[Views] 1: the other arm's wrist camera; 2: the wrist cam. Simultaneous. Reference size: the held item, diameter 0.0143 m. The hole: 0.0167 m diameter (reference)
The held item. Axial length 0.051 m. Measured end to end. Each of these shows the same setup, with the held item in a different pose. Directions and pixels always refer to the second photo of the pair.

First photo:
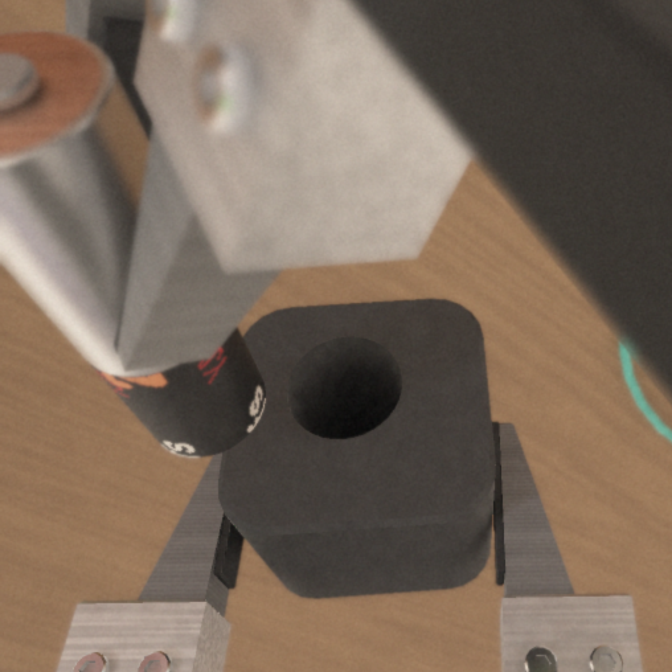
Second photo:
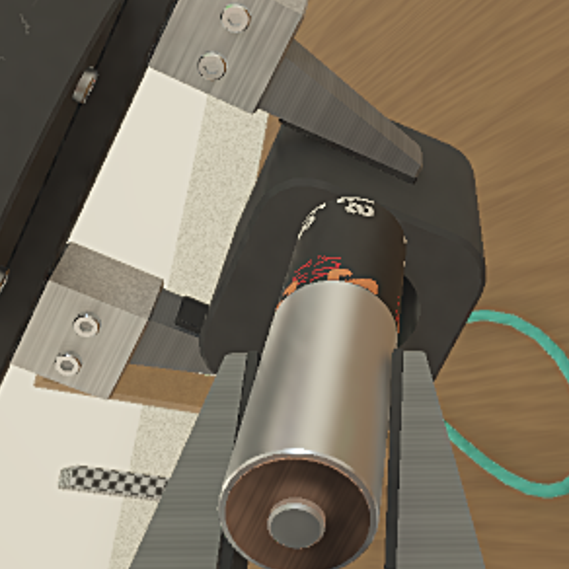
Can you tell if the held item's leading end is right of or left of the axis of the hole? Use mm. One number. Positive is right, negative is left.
-2.4
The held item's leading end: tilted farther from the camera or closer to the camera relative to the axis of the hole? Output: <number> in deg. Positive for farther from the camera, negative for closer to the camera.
-0.5

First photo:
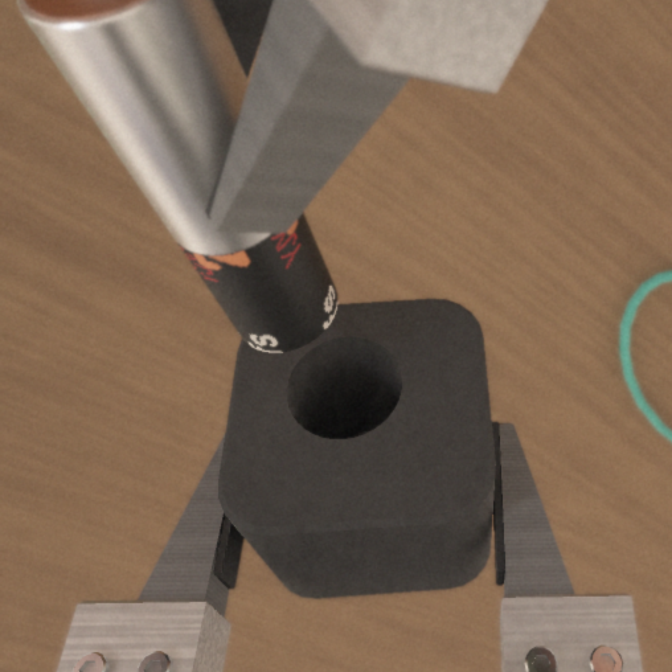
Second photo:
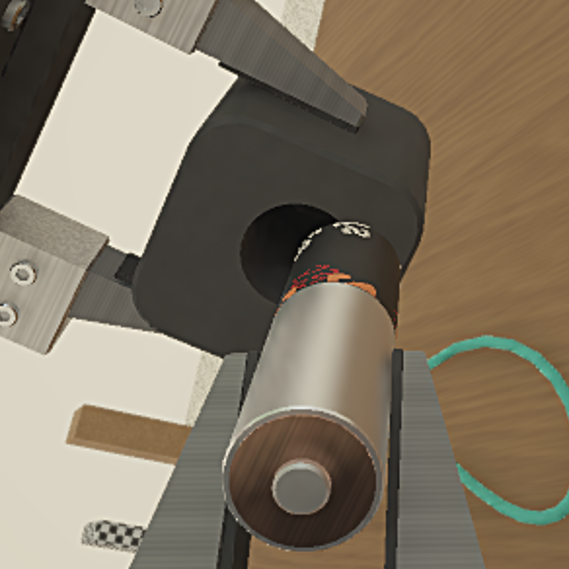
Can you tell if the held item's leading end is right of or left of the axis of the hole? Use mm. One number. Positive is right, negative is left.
7.2
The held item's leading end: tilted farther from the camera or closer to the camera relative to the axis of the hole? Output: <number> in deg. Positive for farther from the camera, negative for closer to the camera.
5.2

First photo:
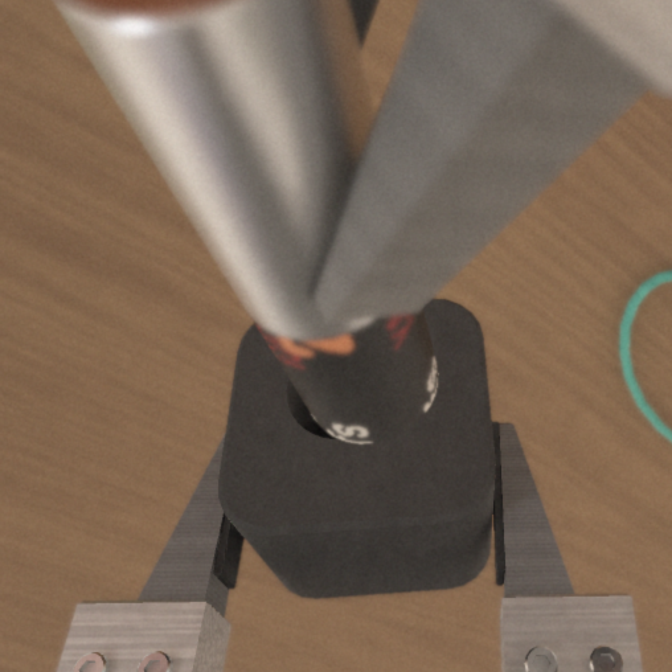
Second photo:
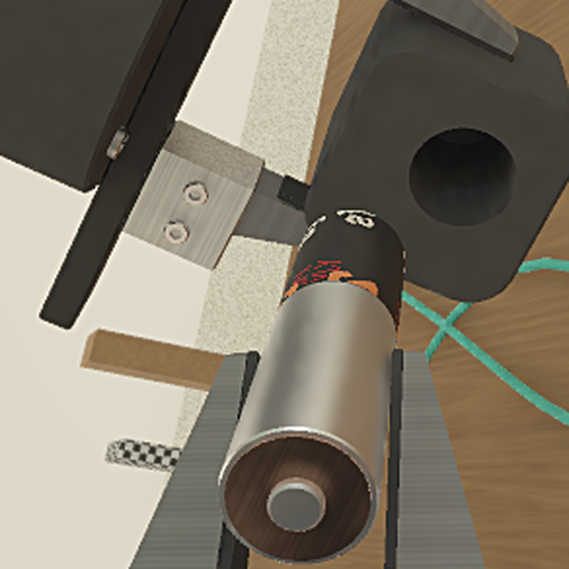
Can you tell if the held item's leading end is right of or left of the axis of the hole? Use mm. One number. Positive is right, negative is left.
-14.6
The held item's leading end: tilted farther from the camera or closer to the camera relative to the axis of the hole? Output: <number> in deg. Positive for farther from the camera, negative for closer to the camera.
4.6

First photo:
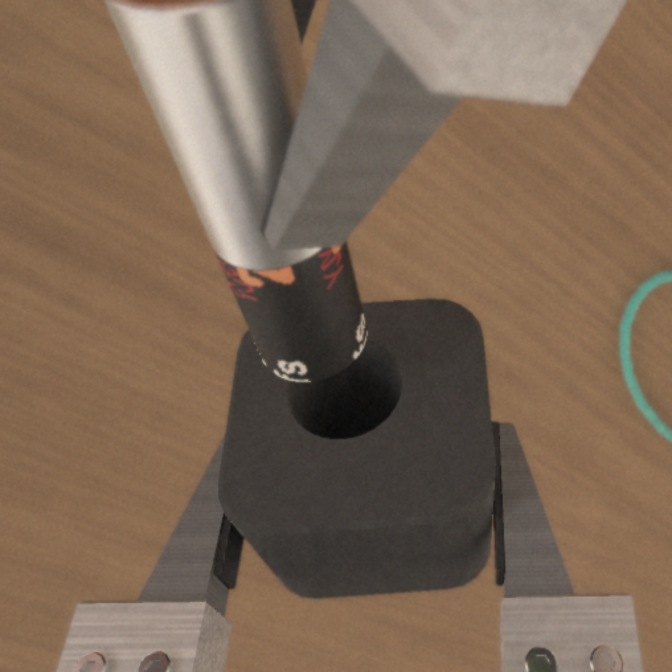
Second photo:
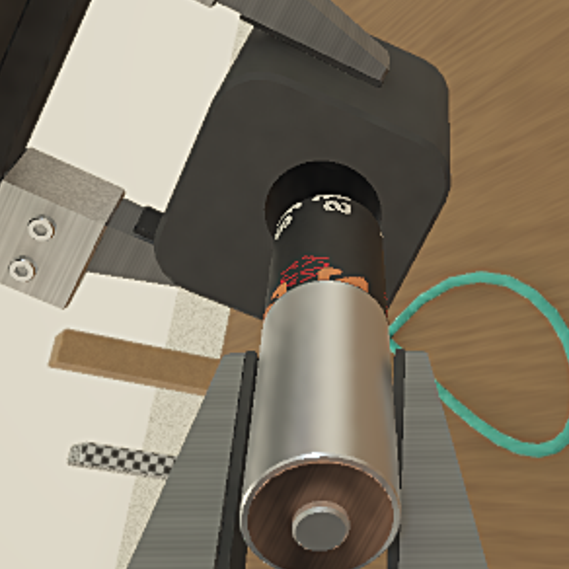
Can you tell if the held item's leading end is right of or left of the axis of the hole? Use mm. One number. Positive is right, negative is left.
1.5

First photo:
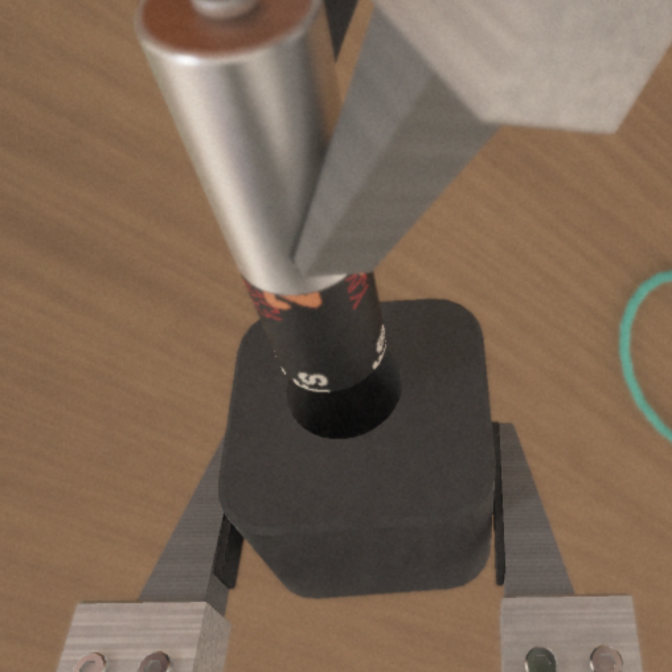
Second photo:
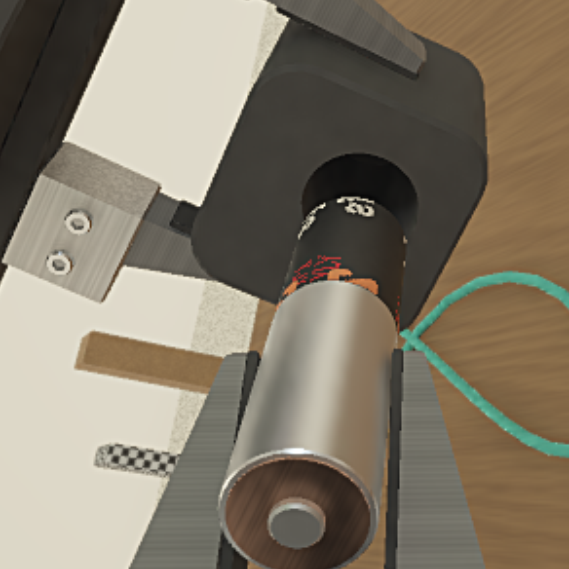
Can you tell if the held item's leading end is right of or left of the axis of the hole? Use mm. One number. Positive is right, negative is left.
0.0
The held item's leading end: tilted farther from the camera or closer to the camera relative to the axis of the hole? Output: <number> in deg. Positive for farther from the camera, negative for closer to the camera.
0.0

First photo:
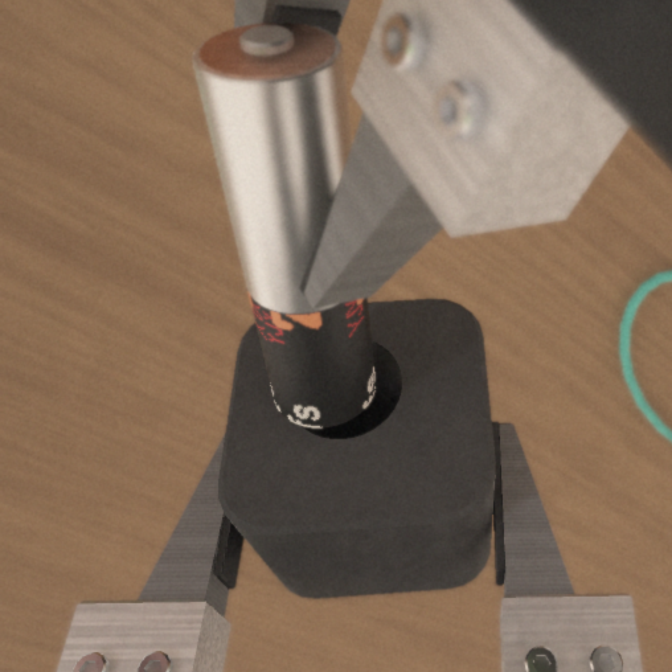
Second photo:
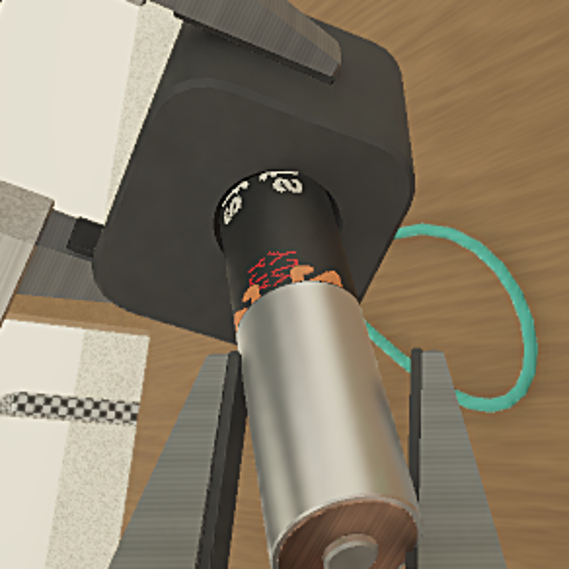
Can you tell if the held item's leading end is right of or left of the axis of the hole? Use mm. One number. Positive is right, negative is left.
-0.5
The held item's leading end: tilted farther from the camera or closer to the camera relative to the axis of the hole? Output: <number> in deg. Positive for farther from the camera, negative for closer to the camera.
-5.9
